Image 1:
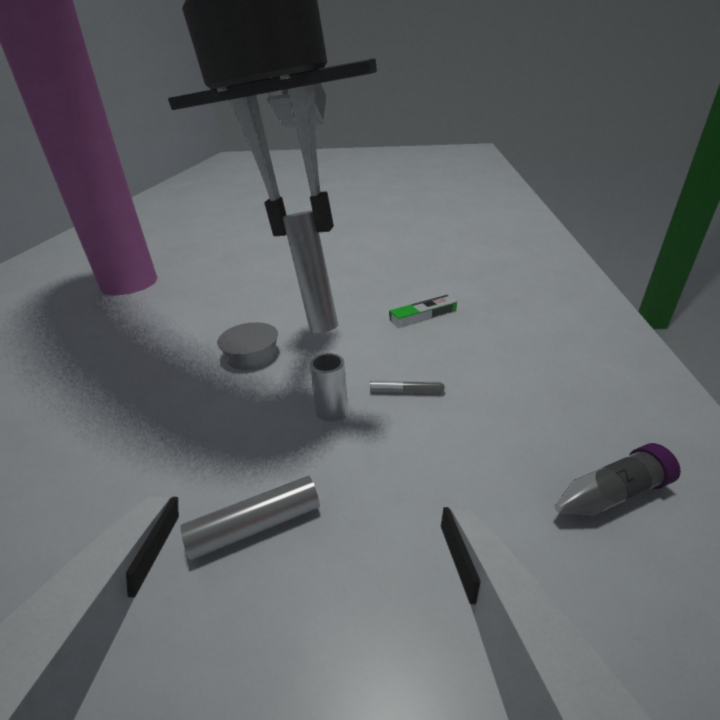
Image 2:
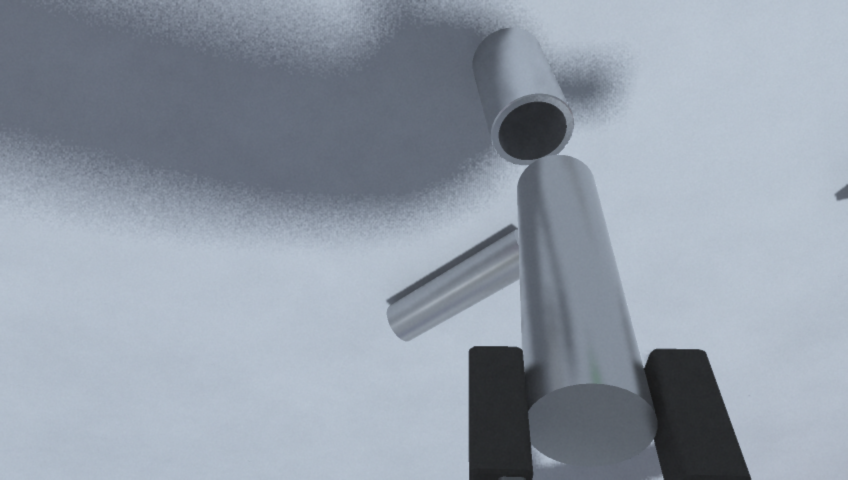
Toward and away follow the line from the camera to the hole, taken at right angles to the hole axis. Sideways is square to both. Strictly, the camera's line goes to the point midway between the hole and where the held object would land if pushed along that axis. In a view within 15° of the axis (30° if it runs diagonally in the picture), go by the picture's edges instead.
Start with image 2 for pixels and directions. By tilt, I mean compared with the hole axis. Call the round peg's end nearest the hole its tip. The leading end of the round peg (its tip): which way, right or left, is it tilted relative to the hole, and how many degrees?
Right, 5.8°
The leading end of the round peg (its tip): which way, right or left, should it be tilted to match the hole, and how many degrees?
Left, 5.8°
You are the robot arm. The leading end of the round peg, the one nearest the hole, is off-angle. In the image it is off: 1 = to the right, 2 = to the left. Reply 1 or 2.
1
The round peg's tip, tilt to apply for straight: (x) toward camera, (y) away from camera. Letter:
x
